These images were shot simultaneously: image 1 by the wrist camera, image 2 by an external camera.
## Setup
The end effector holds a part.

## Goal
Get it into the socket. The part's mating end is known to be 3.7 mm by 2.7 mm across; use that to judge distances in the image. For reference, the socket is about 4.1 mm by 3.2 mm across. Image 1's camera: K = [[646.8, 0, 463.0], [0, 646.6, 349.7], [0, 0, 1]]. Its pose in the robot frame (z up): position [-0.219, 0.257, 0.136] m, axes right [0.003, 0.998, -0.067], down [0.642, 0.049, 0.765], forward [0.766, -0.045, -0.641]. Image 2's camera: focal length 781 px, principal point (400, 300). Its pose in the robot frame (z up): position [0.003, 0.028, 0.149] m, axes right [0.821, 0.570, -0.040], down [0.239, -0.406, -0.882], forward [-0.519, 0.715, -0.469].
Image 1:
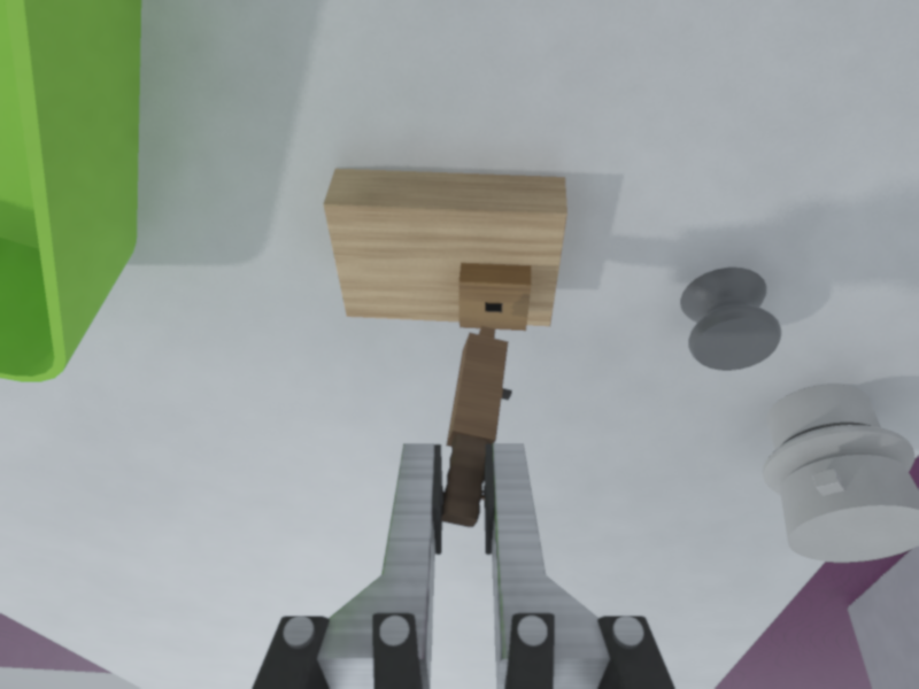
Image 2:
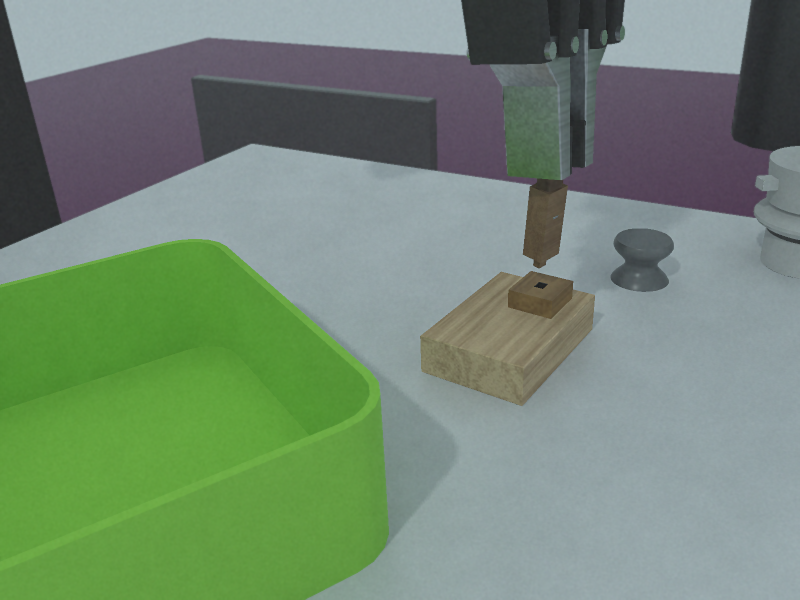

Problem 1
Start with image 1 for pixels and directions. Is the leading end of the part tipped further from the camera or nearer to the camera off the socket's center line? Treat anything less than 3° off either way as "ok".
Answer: nearer
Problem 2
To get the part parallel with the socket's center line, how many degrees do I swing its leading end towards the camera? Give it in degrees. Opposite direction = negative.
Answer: -6
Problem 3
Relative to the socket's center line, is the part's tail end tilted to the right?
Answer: no
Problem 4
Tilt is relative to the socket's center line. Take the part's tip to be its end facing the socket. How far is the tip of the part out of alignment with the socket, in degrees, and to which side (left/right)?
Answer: 4 degrees, right
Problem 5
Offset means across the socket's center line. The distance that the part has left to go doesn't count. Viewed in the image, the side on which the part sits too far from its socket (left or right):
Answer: Left
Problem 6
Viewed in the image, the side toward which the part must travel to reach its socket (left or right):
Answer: Right
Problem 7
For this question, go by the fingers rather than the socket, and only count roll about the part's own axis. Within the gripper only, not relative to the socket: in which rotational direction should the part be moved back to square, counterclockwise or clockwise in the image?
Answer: Counterclockwise
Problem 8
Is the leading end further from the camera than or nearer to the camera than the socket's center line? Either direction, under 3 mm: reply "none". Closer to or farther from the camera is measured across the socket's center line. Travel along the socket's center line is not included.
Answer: none
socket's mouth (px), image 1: (493, 307)
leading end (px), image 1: (487, 330)
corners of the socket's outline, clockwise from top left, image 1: (485, 302), (502, 303), (501, 312), (485, 311)
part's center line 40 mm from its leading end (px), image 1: (464, 483)
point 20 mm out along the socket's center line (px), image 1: (490, 369)
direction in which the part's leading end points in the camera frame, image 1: [0.14, -0.82, 0.56]
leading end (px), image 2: (539, 265)
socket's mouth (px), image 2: (541, 285)
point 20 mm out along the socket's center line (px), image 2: (543, 233)
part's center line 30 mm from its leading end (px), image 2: (548, 187)
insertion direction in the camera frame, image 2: [0.04, 0.88, 0.47]
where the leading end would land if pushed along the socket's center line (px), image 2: (538, 286)
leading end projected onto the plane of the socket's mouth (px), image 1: (488, 306)
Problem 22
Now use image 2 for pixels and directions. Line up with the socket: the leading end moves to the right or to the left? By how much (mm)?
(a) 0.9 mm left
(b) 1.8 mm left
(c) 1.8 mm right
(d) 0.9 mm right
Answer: d
